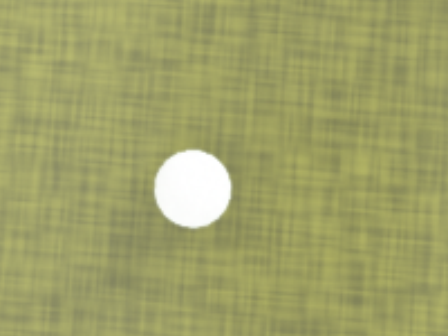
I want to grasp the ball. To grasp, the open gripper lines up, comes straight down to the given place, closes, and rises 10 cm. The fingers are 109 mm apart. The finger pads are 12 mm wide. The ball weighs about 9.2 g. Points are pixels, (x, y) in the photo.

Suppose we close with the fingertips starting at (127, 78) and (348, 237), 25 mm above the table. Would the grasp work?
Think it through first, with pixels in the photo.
Way in: clear.
Between the pads: nothing. They close 3 mm to the side of it.
Answer: No
